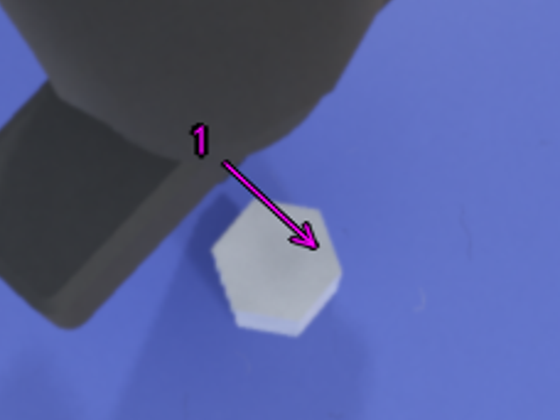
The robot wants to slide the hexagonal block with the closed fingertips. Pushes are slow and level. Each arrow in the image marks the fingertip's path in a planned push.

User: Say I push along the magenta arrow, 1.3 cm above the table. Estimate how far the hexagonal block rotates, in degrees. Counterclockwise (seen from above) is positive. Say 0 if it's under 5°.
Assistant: -35
